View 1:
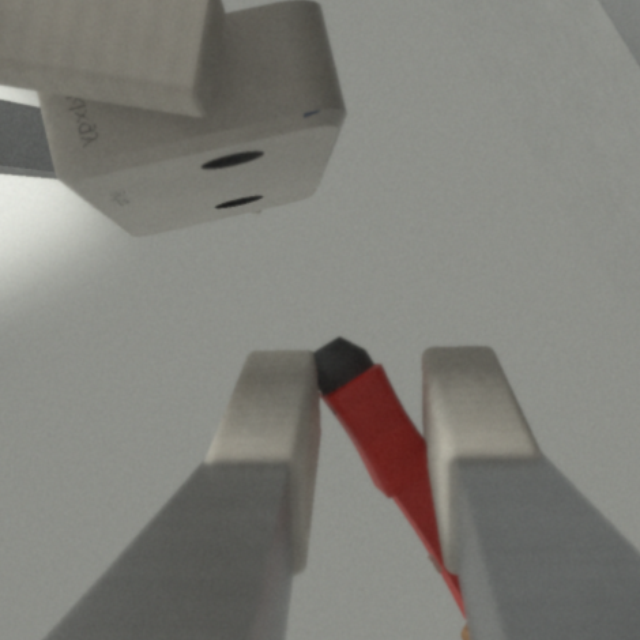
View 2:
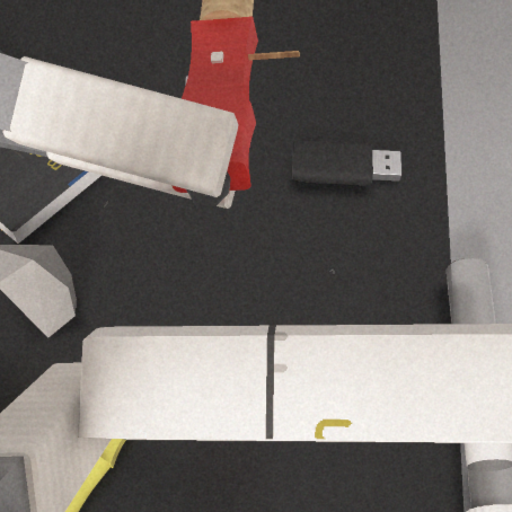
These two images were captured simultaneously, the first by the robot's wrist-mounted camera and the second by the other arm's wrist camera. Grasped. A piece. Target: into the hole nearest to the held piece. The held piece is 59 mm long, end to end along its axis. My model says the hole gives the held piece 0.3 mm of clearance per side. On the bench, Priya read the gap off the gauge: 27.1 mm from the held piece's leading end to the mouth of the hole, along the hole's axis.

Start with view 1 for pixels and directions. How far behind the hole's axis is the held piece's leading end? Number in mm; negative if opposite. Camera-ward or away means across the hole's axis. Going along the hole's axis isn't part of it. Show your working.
View 1: tip at (326, 344), hole at (232, 160)
View 2: tip at (205, 202), hole at (185, 344)
Let g be the gap along the axis, d the offset away from view 1's camera, and s the offset to the right in view 1
s ≈ 6.7 mm
In view 1 it looks 26.9 mm out along the axis: 0.98 g + 0.19 d = 26.9
In view 2 it looks 2.9 mm across the axis (right is positive): 0.98 d + 0.21 s = 2.9
Solving: g = 27.2 mm, d = 1.5 mm
Final answer: 1.5
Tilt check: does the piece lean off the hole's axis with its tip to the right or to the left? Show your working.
Tip at (326, 344)
20 mm back along its center line: (403, 469)
If it were straight, that would be at (361, 487)
The difference has a component of 46.0 px to the right
At about 7.35 px/mm, that's 46.0 / 7.35 = 6.3 mm
Its rear end leans asin(6.3 / 20) = 18° that way, so its tip points to the left
Final answer: left
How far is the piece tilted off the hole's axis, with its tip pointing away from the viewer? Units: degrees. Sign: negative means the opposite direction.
-1
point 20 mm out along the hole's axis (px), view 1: (266, 304)
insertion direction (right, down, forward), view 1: [-0.23, -0.97, 0.03]
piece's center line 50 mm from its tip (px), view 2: (227, 9)
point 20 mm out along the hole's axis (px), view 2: (188, 230)
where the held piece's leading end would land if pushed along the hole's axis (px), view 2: (201, 349)
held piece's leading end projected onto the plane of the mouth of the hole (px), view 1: (280, 151)
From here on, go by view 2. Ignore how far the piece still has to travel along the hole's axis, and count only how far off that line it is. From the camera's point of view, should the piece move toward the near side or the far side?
Toward the near side.
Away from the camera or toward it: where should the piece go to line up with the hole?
Toward it
